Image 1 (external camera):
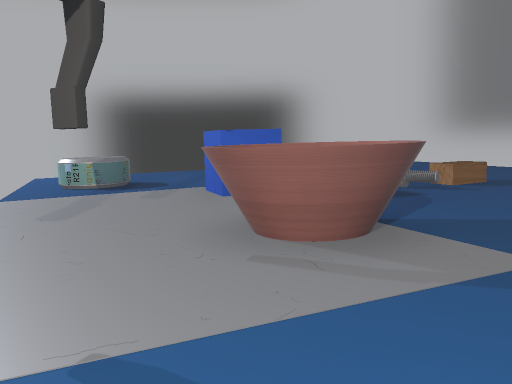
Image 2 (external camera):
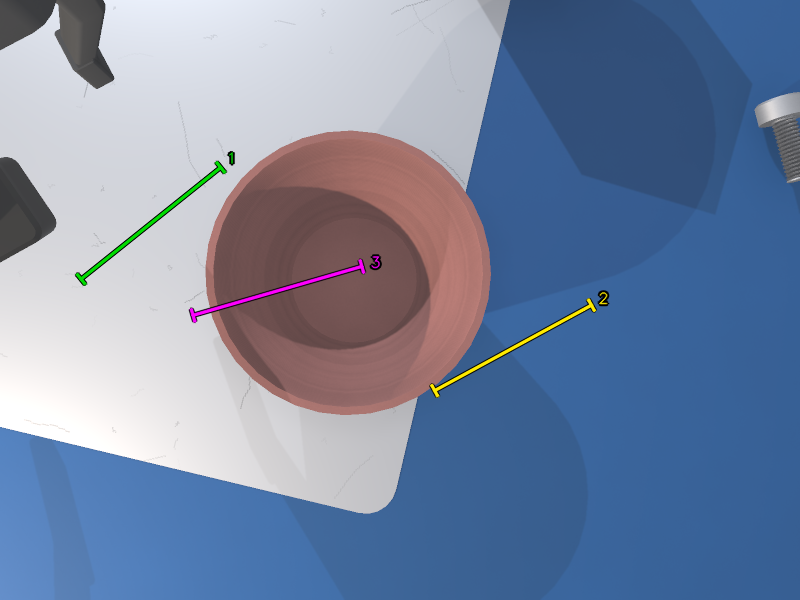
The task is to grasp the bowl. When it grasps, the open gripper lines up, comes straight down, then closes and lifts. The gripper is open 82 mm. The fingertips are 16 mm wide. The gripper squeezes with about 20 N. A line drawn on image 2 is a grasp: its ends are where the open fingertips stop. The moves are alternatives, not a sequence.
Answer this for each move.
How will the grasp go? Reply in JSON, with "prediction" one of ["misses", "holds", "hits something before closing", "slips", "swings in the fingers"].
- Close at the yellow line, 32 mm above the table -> {"prediction": "hits something before closing"}
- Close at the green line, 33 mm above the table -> {"prediction": "misses"}
